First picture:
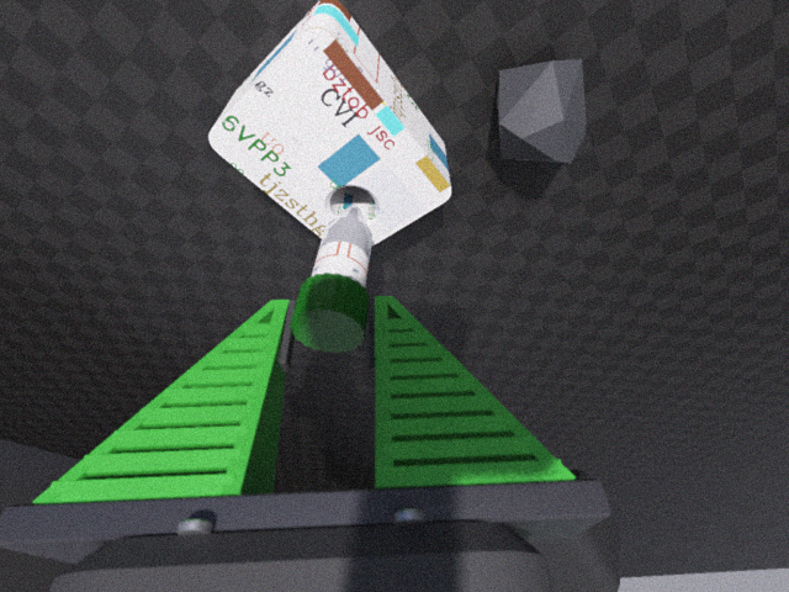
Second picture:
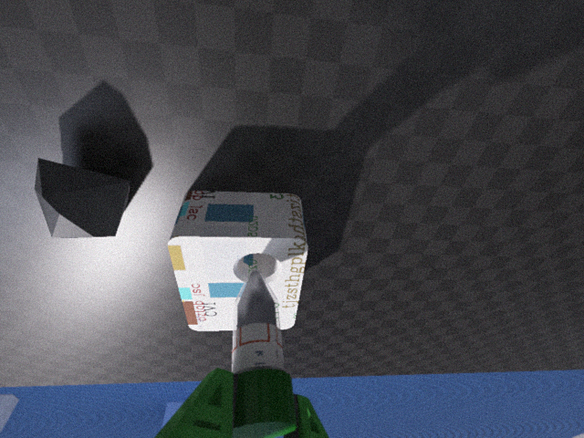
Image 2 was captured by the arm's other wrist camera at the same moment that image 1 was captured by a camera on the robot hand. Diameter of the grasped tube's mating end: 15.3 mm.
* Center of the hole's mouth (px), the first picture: x=352, y=208
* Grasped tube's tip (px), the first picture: x=354, y=209
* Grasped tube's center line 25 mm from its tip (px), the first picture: x=343, y=261
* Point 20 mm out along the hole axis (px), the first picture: x=347, y=248
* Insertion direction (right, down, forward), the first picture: [0.01, -0.76, 0.65]
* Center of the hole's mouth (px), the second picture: x=257, y=269
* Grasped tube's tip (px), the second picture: x=255, y=271
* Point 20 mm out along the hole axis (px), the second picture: x=256, y=316
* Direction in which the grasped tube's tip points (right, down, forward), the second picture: [-0.11, -0.68, 0.72]
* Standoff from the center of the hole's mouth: 1 mm
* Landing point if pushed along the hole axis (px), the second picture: x=255, y=269
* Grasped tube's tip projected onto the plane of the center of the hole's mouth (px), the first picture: x=354, y=207
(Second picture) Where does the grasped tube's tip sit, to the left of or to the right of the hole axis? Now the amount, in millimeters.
1 mm left
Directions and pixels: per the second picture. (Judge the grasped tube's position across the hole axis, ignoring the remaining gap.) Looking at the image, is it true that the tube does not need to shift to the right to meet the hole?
No
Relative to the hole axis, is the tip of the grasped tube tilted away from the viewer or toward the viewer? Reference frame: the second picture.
Toward
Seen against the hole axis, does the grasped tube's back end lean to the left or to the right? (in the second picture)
Right
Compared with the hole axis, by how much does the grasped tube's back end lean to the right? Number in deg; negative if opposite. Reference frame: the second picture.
+3
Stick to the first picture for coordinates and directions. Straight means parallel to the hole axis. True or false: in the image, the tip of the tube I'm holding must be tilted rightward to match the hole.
False
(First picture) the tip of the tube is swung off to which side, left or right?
right
